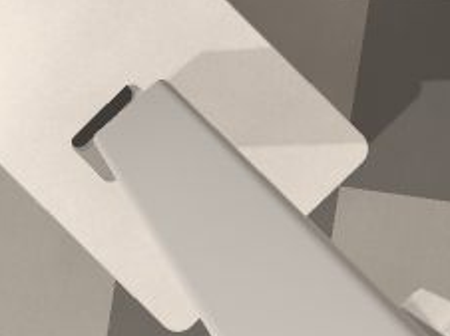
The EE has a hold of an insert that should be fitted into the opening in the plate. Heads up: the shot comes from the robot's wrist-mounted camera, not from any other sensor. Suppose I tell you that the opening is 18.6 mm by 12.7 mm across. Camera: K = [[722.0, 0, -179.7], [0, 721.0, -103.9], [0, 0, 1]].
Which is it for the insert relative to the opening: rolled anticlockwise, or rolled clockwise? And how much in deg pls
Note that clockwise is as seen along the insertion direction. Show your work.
Across its leading end, its midline runs from (114, 154) to (177, 100)
Matched to the opening, that would run from (114, 154) to (177, 100)
So it's rolled about 0°
Answer: 0°
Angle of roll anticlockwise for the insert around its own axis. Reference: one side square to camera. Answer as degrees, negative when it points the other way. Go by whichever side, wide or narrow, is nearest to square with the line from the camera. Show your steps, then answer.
Across its leading end, its midline runs from (114, 154) to (177, 100)
Square to the camera, that would run from (111, 150) to (181, 103)
So it's rolled about 7° anticlockwise
Answer: 7
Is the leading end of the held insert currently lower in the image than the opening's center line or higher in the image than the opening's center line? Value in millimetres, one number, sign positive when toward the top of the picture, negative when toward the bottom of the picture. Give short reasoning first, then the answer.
Leading end at (146, 127), opening at (121, 133)
Gap along the axis ≈ 11.3 mm
Pushed straight in, it lands at (122, 108)
Its miss has a component of 24.7 px toward the top of the picture
Scale that way ≈ 4.83 px/mm
Offset = 24.7 / 4.83 = 5.1 mm
Answer: 5.1
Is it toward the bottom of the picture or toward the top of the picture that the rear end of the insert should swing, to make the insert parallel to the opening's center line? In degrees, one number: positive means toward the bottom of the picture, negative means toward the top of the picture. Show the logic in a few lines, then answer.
Leading end at (146, 127)
50 mm back along its center line: (287, 303)
If it were straight, that would be at (324, 270)
The difference has a component of 35.4 px toward the bottom of the picture
At about 8.17 px/mm, that's 35.4 / 8.17 = 4.3 mm
Its rear end leans asin(4.3 / 50) = 5° that way, so its leading end points toward the top of the picture
Answer: -5
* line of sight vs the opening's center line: 28°
